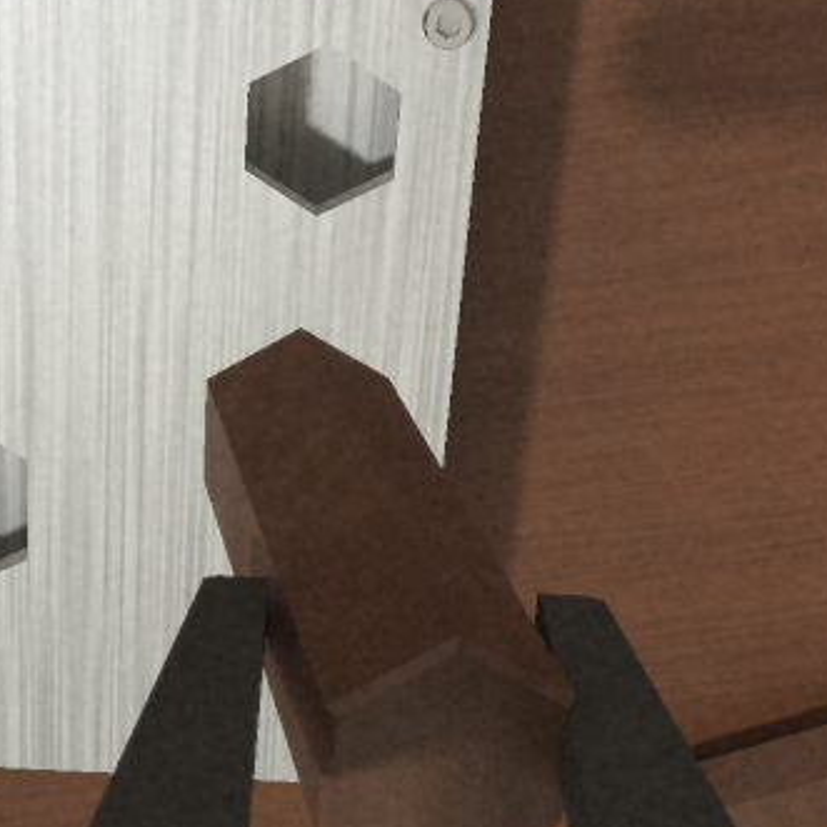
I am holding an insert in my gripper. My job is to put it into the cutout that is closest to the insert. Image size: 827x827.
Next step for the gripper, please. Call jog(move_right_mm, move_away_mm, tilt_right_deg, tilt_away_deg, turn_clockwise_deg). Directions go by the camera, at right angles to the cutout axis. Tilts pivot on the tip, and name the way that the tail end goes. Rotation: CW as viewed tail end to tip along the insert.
jog(3.6, -2.2, -9, 2, 1)
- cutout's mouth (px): (322, 131)
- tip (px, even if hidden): (294, 425)
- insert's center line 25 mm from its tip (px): (341, 532)
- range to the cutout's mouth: 28.3 cm
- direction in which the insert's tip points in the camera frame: [-0.18, -0.45, 0.87]
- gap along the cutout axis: 0.0911 m
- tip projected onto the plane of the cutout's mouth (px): (295, 148)
